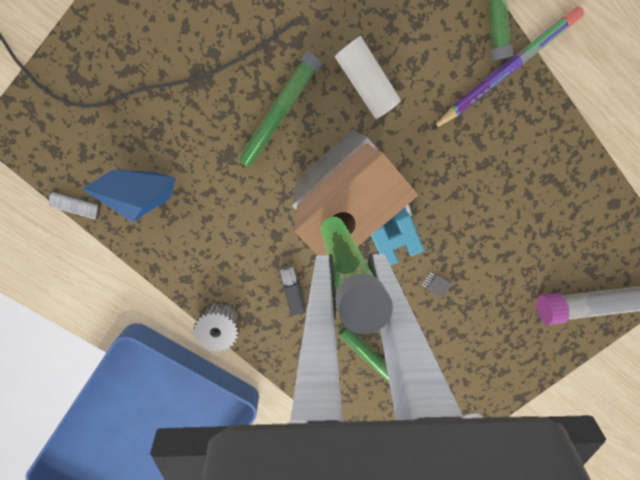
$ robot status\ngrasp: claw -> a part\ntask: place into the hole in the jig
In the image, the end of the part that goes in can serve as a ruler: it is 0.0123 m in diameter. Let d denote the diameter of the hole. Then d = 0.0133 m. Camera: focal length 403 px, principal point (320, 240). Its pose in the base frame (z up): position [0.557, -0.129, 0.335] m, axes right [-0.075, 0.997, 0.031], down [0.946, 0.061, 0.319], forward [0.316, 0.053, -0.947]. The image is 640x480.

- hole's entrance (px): (342, 224)
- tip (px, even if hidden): (333, 228)
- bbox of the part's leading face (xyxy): [322, 217, 344, 239]
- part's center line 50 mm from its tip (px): (345, 258)
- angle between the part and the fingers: 23 deg
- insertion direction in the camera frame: [-0.03, -0.32, 0.95]
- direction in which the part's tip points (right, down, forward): [-0.06, -0.25, 0.97]
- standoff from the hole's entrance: 2.0 mm
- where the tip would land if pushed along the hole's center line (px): (332, 227)
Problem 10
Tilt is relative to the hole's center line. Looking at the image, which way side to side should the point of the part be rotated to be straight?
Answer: Right
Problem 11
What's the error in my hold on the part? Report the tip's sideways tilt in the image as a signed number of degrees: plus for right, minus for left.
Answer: -3°
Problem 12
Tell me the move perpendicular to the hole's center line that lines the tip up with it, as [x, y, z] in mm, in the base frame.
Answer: [-1.8, 4.9, 0.0]
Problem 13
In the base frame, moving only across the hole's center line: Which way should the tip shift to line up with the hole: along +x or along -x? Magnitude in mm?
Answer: -x, 1.8 mm
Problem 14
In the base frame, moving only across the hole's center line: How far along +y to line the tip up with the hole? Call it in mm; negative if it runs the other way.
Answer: 4.9
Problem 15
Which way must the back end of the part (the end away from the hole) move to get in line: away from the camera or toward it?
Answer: Away from the camera
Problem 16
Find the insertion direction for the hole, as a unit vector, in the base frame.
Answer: [0.00, 0.00, -1.00]
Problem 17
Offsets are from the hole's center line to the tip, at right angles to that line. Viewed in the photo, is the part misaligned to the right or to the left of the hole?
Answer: Left
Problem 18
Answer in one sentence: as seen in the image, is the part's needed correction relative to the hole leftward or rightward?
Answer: Its needed correction is rightward.
